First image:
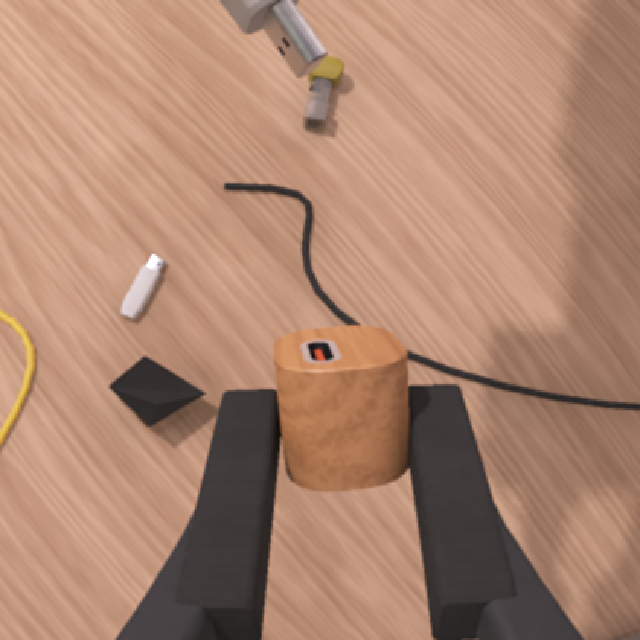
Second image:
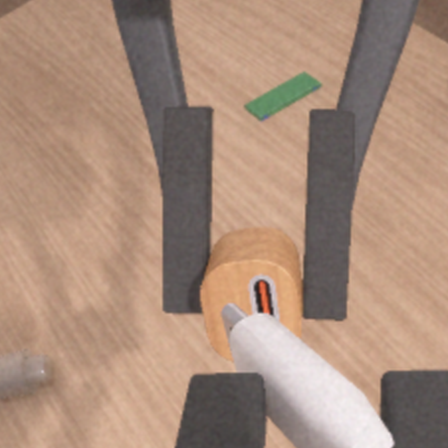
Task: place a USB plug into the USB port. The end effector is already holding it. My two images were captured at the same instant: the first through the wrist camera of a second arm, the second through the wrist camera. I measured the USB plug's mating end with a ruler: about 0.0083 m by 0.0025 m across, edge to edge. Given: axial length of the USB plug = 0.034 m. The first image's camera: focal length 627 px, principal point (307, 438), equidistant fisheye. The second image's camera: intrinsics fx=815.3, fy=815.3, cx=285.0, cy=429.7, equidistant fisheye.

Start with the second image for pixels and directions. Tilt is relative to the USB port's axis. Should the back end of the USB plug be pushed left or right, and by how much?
Left, 27°
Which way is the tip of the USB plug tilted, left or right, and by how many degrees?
Left, 27 degrees
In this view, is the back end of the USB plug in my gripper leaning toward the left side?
No
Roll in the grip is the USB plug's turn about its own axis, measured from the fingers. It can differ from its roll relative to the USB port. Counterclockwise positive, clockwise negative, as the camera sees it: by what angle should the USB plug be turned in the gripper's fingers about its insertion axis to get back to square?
-10°
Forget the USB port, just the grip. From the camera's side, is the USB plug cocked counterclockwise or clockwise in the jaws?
counterclockwise
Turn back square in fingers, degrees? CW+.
+10°
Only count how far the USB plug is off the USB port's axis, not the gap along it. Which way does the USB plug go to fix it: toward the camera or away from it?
Away from the camera, 11.5 mm.
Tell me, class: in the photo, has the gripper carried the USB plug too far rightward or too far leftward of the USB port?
It has carried it too far leftward.
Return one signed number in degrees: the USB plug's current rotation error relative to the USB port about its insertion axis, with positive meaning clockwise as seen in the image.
-4
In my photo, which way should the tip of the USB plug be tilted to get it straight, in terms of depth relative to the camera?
Toward the camera
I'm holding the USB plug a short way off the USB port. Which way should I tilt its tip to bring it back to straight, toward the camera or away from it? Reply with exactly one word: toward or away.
toward
